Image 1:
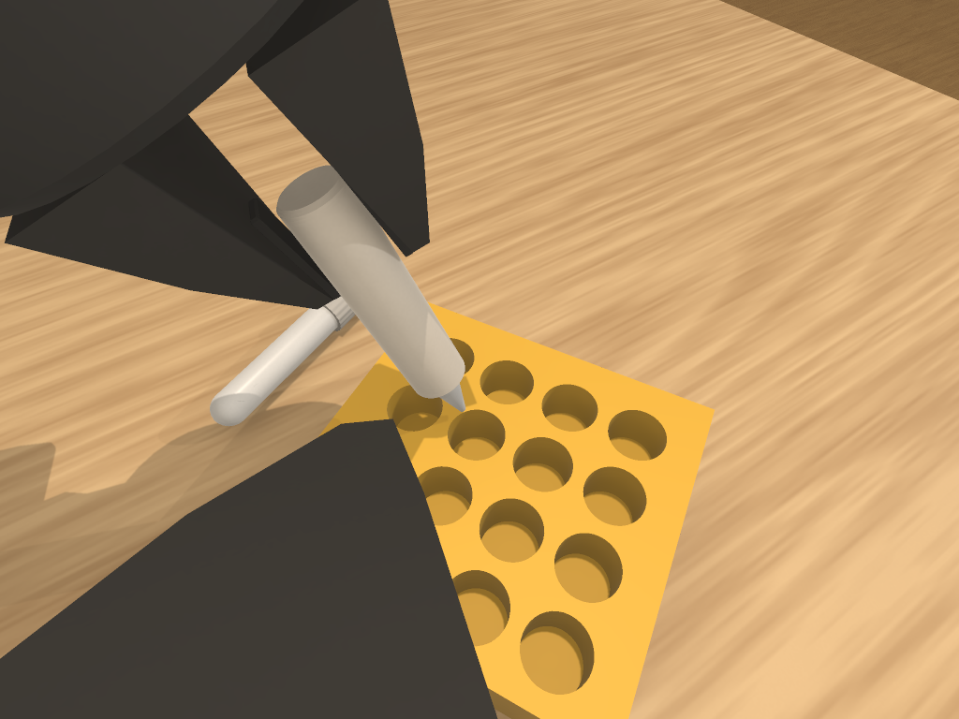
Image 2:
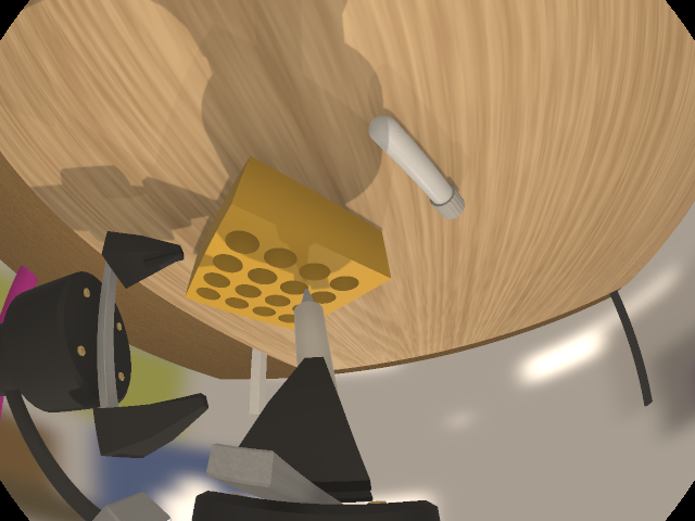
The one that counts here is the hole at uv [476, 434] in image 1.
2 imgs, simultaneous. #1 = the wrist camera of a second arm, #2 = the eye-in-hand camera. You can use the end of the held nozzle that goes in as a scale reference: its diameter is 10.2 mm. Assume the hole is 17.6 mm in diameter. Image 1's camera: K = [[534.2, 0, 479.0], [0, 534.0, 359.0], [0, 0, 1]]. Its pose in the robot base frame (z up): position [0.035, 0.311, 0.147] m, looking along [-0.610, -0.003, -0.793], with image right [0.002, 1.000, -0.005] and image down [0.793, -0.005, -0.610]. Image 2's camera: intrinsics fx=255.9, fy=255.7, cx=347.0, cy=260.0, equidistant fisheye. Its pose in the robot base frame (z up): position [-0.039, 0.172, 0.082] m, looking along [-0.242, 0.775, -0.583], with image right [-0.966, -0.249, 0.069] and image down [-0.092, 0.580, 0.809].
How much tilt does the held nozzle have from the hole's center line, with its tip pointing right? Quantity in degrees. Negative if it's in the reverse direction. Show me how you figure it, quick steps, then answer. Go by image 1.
Tip at (462, 409)
50 mm back along its center line: (385, 298)
If it were straight, that would be at (456, 294)
The difference has a component of 71.9 px left
At about 4.22 px/mm, that's 71.9 / 4.22 = 17.0 mm
Its tail end leans asin(17.0 / 50) = 20° that way, so its tip points right
So: 20
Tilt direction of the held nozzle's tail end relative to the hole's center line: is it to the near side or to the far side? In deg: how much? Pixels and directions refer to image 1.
3° to the far side
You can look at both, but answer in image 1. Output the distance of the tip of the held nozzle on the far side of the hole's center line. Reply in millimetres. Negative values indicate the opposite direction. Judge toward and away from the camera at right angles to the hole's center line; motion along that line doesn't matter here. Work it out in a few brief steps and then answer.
Image 1: tip at (462, 409), hole at (476, 434)
Image 2: tip at (306, 289), hole at (294, 288)
Let g be the gap along the axis, d the offset away from image 1's camera, and s the offset to the right in image 1
s ≈ -3.9 mm
In image 1 it looks 7.8 mm out along the axis: 0.49 g + 0.87 d + 0.02 s = 7.8
In image 2 it looks 0.7 mm out along the axis: 0.87 g + 0.01 d + 0.5 s = 0.7
Solving: g = 3.0 mm, d = 7.4 mm
So: 7.4
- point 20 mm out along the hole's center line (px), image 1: (475, 397)
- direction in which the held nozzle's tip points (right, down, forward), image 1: [0.35, 0.60, 0.72]
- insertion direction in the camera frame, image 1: [0.00, 0.61, 0.79]
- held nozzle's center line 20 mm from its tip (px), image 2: (308, 314)
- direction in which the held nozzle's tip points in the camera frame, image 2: [-0.18, -0.56, 0.80]
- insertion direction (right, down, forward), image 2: [-0.07, -0.81, 0.58]
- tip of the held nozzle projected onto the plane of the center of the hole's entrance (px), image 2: (306, 285)
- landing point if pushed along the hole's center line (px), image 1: (462, 414)
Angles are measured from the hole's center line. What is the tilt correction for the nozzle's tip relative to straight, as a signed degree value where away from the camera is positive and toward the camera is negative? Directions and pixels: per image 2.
-20°
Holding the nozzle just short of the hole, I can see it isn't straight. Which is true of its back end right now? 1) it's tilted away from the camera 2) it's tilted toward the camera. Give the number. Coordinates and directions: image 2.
2
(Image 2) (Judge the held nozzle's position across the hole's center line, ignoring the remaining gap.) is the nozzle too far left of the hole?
no
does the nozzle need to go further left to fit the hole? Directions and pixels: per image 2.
yes
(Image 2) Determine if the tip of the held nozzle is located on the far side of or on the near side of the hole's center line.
near side
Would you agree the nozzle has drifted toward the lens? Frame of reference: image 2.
Yes
